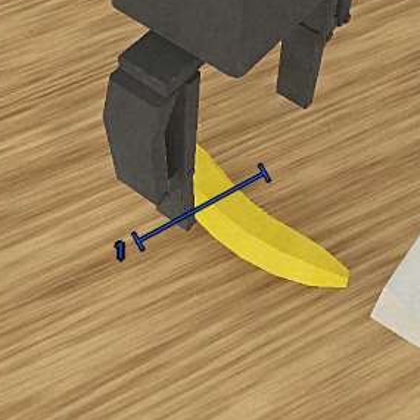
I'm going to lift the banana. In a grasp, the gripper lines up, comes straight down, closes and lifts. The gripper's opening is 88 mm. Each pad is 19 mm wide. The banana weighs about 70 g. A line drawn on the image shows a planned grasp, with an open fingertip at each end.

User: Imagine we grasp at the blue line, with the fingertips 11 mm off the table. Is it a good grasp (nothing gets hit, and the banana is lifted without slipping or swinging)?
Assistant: Yes.
